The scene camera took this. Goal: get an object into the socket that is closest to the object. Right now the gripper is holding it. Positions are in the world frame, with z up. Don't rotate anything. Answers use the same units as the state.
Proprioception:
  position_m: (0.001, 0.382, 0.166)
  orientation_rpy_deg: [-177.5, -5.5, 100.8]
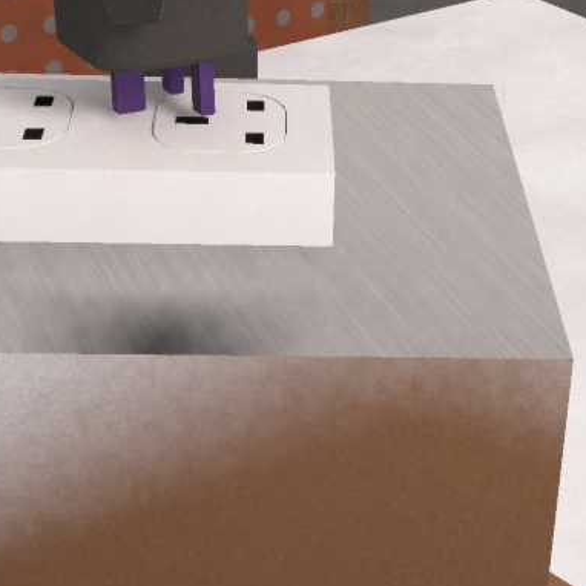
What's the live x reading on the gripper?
0.001
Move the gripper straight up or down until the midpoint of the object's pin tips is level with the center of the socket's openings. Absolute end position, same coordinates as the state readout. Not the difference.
(0.001, 0.382, 0.164)
